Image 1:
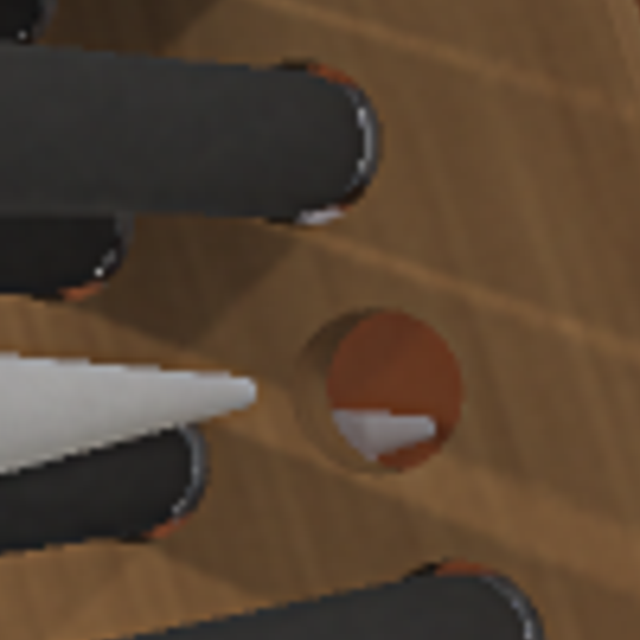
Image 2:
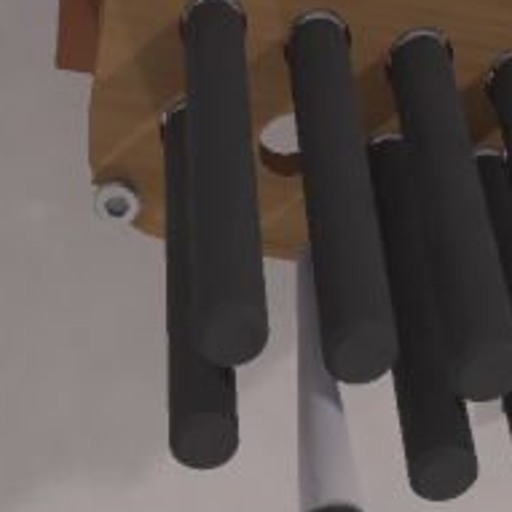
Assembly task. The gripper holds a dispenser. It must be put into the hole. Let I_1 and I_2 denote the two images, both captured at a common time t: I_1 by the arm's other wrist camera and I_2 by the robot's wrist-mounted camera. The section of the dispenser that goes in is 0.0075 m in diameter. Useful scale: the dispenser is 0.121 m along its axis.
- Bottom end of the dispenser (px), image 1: [241, 392]
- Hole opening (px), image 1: [376, 391]
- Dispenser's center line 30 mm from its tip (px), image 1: [4, 412]
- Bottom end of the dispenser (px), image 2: [302, 248]
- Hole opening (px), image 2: [290, 145]
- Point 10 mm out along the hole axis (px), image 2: [294, 185]
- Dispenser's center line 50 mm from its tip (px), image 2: [330, 506]
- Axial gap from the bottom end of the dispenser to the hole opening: 23.3 mm
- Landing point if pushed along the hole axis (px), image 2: [291, 152]
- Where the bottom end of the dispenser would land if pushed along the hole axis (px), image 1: [390, 379]
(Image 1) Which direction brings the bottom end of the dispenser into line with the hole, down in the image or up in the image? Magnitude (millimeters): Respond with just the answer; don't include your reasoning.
Down, 0.6 mm
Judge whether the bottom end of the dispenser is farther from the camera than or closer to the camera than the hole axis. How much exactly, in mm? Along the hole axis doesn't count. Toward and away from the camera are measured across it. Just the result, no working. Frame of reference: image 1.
Closer, 0.8 mm
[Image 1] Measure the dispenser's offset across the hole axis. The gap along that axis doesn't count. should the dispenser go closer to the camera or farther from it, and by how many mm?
farther from the camera, 0.8 mm
